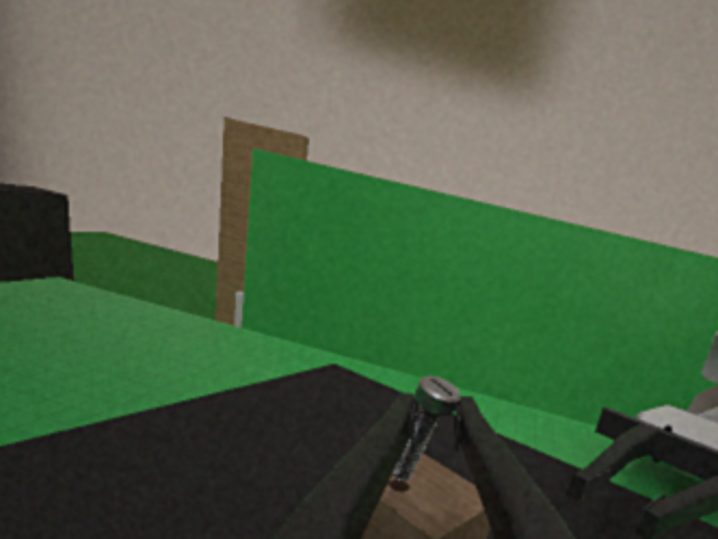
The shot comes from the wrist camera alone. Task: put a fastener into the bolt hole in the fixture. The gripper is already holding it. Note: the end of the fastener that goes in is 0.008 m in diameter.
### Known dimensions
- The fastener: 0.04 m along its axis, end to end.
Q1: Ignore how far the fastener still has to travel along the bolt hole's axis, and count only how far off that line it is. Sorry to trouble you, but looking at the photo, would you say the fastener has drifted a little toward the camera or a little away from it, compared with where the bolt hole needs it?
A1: toward

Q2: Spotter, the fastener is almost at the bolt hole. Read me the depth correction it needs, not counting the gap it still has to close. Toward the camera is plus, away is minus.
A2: -3.3 mm

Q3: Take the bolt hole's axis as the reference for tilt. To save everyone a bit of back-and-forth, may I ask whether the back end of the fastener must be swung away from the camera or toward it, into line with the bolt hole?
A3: Away

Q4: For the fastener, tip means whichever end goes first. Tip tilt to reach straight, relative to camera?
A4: 5° toward the camera.

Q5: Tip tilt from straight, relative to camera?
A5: 5° away from the camera.

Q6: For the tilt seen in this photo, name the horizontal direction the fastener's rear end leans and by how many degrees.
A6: Right, 10°

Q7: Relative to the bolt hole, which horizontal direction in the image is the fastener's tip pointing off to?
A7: Left

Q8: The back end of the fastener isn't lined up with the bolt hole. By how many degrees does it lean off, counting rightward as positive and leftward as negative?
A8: +10°
